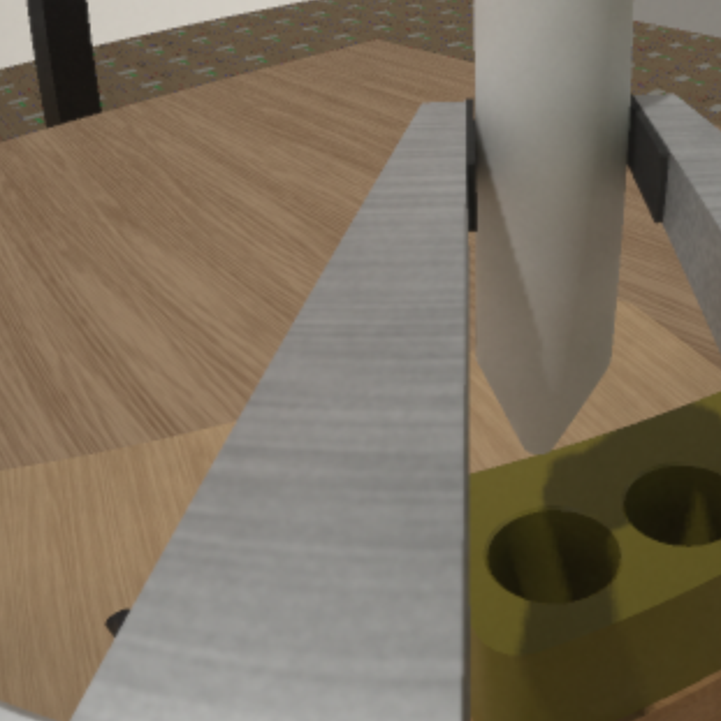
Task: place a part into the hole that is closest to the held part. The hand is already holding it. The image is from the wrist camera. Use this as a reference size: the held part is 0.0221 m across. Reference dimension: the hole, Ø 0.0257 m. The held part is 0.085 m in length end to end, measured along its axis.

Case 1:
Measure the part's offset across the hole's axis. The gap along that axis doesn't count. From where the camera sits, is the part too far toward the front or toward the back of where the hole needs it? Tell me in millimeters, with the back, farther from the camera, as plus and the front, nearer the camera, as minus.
+3.1 mm
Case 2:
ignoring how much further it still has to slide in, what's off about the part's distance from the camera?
it's too far
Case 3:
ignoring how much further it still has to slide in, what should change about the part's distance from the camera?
make it closer
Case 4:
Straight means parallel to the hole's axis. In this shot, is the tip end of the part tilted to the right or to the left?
It's tilted to the left.
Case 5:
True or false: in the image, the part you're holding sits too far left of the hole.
True
